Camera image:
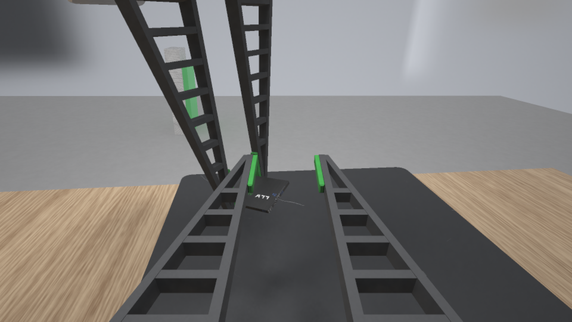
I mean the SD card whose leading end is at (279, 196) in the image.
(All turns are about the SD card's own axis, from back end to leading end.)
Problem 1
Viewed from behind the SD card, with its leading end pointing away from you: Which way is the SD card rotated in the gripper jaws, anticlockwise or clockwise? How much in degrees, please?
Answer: 15° clockwise
